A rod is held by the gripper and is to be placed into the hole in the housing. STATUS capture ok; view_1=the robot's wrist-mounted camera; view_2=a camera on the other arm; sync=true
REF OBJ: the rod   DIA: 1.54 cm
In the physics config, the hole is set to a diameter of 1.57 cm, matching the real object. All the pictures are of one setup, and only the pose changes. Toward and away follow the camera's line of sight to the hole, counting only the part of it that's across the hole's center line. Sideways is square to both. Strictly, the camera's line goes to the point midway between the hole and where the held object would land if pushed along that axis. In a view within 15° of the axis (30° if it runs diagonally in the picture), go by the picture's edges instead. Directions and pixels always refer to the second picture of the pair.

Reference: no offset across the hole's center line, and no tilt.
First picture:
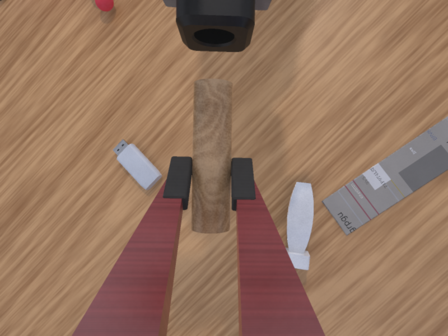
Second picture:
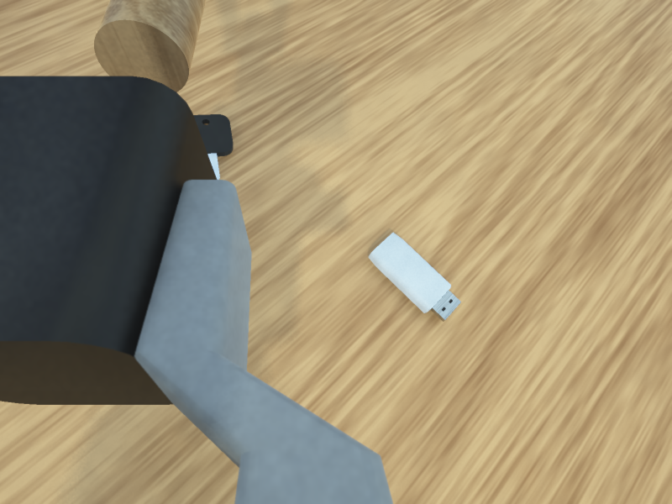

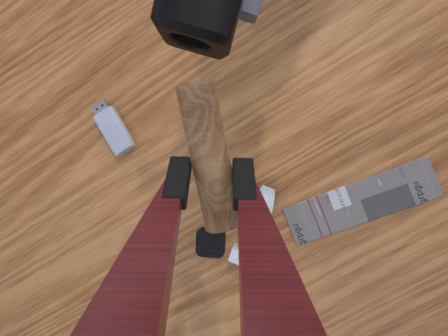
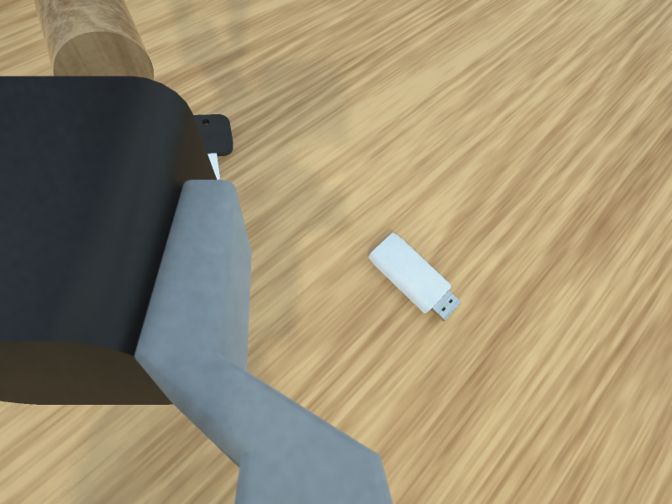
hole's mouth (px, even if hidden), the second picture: (119, 137)
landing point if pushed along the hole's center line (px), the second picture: (84, 136)
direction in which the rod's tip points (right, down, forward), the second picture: [0.44, 0.79, -0.43]

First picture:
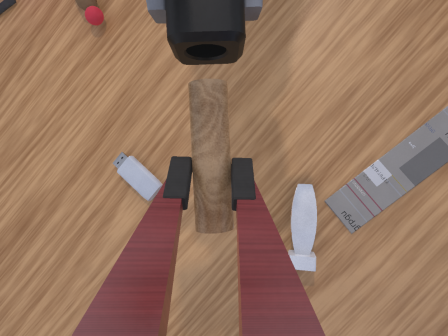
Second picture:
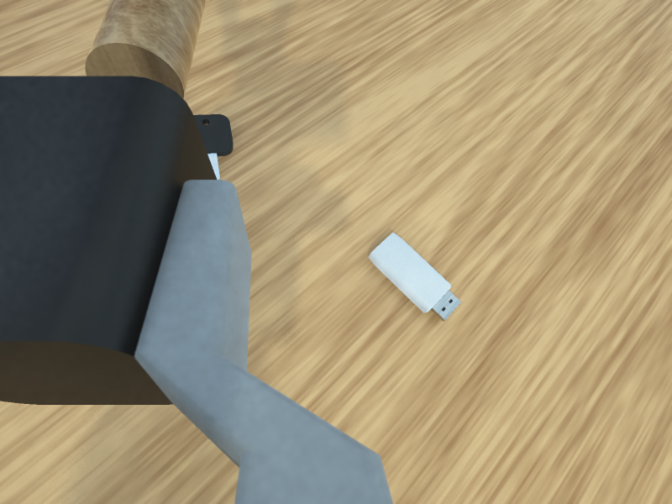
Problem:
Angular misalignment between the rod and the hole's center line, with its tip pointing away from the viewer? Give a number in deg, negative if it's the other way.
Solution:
0
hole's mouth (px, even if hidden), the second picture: (119, 137)
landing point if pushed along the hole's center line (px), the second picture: (119, 137)
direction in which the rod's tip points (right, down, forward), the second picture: [0.00, 0.88, -0.48]

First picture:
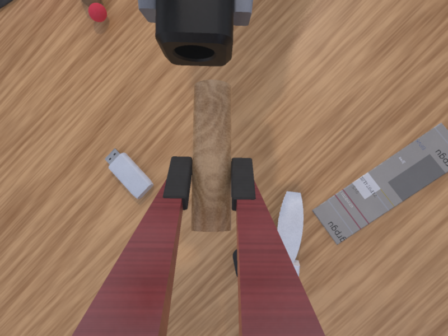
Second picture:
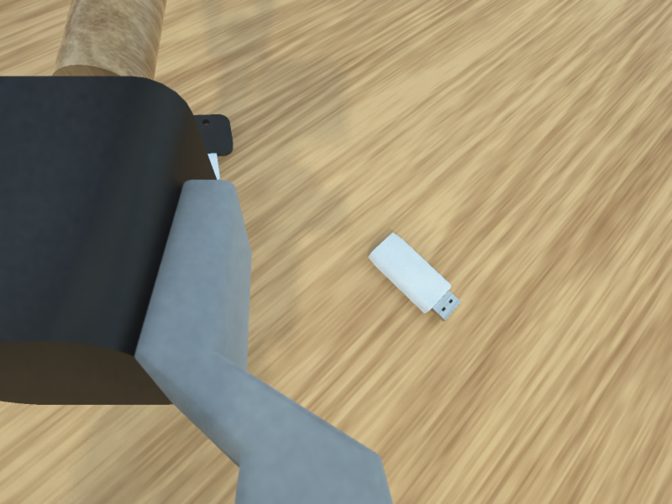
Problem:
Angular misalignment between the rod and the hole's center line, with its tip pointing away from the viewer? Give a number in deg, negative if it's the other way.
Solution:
6
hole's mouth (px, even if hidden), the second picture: (119, 137)
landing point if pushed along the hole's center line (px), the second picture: (82, 151)
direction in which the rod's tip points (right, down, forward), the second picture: [0.01, 0.93, -0.36]

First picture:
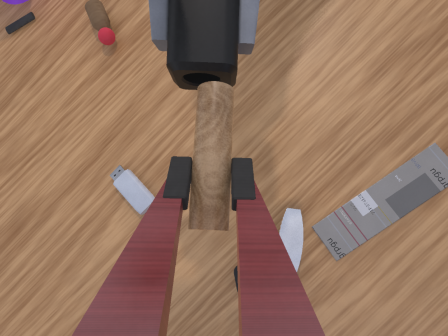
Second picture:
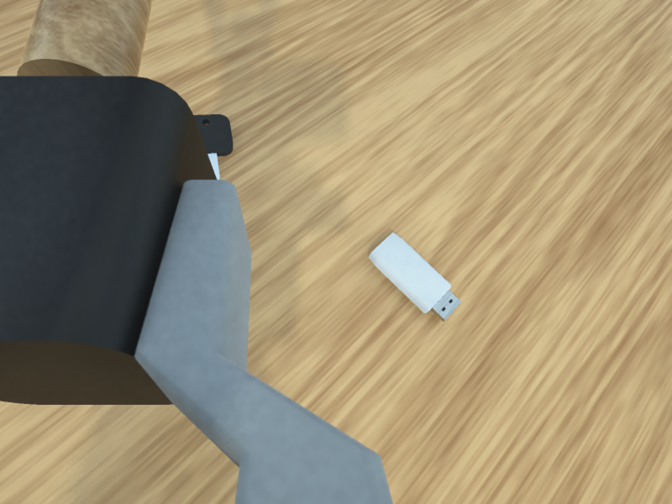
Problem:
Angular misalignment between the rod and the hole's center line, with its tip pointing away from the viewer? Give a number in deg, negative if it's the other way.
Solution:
9
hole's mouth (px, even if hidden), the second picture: (119, 137)
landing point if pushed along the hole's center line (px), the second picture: (67, 120)
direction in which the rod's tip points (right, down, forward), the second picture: [-0.02, 0.95, -0.32]

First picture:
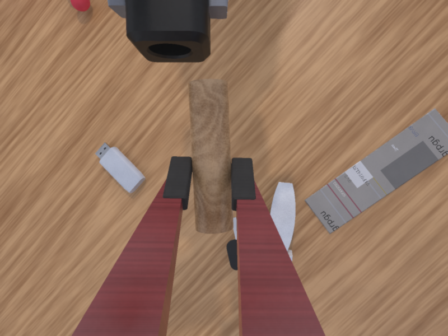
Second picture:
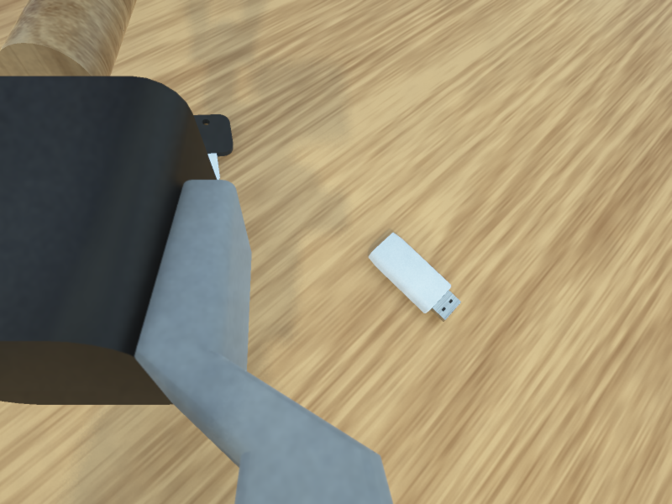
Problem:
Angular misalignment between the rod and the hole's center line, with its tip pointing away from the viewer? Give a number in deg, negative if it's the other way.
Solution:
-3
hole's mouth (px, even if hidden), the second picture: (119, 137)
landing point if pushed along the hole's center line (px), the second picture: (27, 137)
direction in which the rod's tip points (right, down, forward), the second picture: [0.03, 0.86, -0.52]
